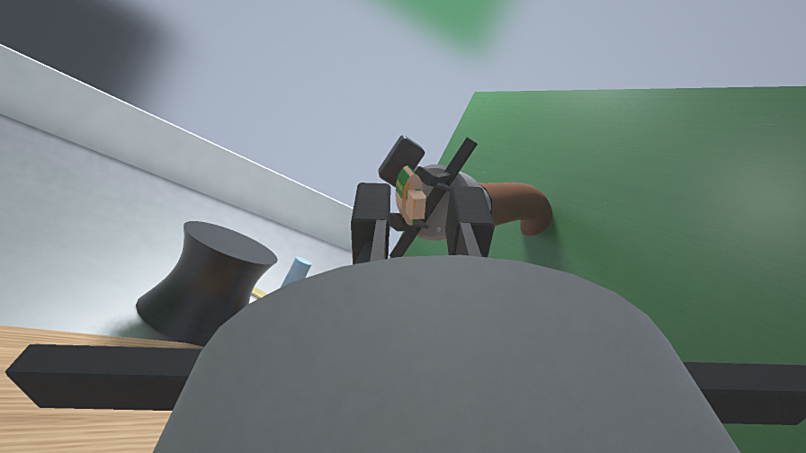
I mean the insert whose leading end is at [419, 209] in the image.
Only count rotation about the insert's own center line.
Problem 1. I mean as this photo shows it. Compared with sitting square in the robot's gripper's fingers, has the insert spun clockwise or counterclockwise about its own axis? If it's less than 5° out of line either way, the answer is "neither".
counterclockwise

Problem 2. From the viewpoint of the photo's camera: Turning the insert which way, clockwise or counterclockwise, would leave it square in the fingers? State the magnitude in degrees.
30° clockwise
